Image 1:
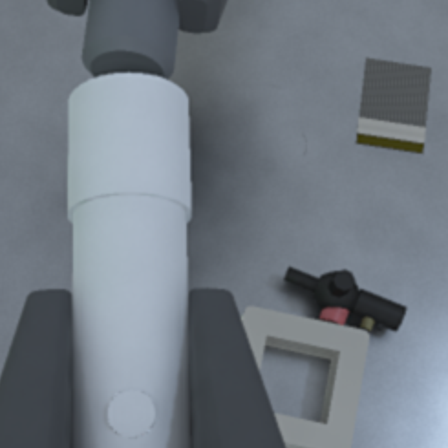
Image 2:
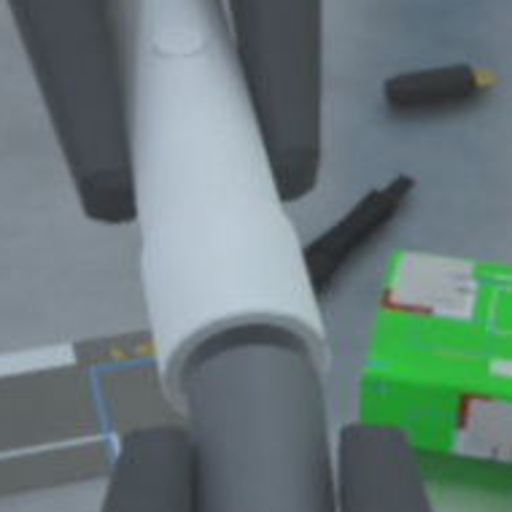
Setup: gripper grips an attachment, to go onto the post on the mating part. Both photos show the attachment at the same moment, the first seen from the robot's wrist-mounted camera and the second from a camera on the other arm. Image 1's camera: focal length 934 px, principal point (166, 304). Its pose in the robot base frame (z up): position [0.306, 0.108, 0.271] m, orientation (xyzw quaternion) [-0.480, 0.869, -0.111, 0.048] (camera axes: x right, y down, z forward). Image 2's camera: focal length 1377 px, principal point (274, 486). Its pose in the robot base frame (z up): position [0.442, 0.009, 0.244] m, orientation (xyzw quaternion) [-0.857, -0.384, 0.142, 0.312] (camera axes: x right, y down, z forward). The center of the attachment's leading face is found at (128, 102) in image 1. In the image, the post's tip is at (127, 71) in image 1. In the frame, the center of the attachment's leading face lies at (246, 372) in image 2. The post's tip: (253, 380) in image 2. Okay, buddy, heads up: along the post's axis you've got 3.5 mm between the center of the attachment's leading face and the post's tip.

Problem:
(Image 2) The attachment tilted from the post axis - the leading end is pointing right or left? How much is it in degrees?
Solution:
right, 7 degrees
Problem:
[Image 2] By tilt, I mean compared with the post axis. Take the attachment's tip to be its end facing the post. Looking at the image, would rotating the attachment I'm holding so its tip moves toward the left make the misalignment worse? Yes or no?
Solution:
No
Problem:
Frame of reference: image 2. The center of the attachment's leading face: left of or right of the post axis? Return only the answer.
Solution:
left
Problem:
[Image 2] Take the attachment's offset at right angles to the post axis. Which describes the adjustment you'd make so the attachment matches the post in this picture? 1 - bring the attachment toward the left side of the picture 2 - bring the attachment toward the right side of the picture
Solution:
2
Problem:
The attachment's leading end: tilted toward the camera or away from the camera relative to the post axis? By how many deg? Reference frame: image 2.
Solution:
toward, 2 degrees
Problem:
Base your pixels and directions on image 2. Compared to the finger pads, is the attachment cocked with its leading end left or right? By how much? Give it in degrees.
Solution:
0 degrees
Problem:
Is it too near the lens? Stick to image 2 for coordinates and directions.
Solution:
No
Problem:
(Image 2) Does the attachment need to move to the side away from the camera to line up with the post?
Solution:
No
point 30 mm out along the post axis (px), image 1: (104, 255)
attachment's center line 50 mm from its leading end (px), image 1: (131, 428)
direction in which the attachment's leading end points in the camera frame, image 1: [-0.02, -0.96, 0.27]
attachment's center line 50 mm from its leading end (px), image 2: (182, 94)
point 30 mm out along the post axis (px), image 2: (238, 184)
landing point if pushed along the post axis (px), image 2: (248, 397)
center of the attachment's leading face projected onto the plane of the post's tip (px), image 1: (131, 82)
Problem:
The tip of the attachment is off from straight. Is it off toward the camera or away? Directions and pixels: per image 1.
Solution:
toward
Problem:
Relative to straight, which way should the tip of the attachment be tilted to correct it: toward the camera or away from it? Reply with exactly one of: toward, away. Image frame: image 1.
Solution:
away
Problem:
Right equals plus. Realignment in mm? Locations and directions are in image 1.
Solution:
-1 mm
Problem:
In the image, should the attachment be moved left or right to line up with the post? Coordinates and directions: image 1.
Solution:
Left
